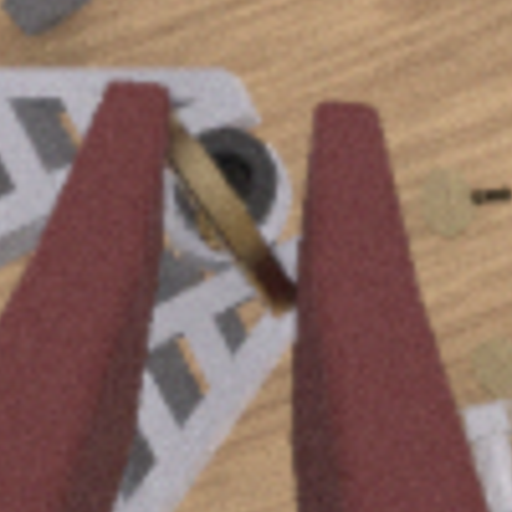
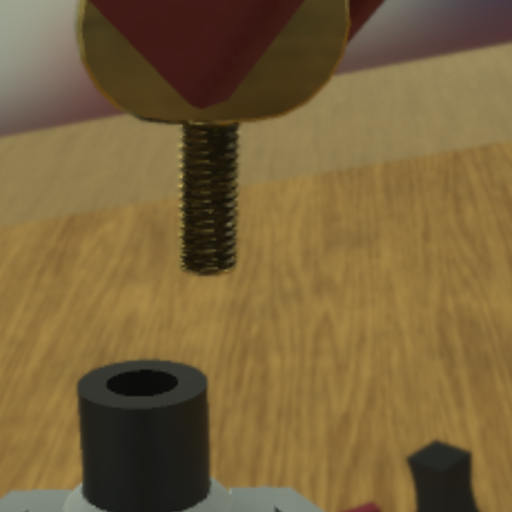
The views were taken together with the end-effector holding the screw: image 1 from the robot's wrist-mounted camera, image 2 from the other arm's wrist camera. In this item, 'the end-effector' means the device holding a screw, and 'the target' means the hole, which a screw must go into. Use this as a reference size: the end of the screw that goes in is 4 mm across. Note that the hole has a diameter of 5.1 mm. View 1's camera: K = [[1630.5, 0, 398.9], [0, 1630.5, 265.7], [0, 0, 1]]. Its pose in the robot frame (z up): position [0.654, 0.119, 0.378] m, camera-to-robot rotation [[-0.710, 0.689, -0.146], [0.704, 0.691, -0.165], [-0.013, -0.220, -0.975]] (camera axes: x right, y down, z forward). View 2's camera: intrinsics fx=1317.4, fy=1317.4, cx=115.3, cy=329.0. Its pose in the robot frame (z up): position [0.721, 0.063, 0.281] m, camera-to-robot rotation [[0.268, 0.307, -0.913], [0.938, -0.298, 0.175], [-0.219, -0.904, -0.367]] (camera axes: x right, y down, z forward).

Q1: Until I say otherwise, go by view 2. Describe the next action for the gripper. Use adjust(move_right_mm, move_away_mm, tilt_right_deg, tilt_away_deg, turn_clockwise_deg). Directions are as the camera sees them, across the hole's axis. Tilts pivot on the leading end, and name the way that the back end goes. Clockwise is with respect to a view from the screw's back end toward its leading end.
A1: adjust(-4.7, 2.6, -3, 2, 0)

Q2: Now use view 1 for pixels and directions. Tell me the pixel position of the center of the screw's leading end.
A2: (222, 228)

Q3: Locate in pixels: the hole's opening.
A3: (224, 179)

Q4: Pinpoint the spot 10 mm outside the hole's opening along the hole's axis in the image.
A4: (225, 160)

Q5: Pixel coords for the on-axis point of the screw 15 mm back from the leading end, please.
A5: (222, 215)

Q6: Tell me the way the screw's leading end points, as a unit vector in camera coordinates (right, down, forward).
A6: [-0.11, 0.04, 0.99]

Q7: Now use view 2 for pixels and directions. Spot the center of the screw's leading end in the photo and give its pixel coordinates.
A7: (207, 267)

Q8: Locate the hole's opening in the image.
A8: (142, 382)

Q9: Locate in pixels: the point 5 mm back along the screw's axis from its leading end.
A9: (208, 193)

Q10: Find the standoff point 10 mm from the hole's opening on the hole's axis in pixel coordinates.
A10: (135, 245)

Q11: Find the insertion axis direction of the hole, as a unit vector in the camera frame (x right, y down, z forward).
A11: [0.05, 0.94, 0.33]

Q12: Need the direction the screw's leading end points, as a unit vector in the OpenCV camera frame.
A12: [0.01, 0.93, 0.36]

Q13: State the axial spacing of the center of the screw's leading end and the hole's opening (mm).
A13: 9.1

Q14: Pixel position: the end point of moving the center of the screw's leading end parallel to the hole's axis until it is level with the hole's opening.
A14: (210, 394)

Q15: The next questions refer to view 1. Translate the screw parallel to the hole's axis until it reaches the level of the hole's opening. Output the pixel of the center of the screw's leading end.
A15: (221, 241)
